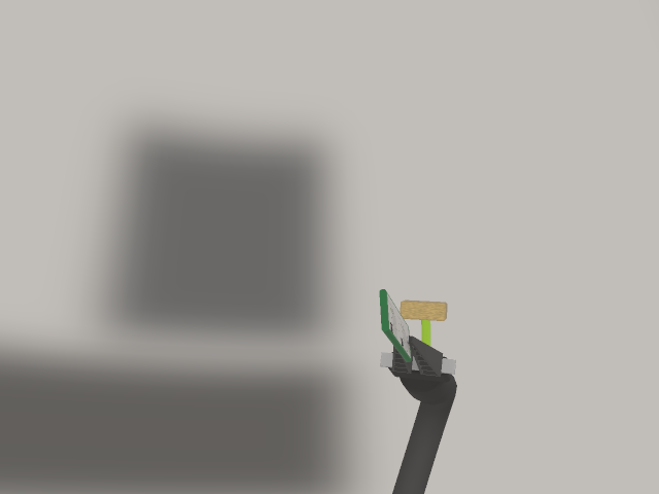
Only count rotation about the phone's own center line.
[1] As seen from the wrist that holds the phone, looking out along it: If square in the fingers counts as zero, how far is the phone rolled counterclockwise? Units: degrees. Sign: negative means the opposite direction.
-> -11
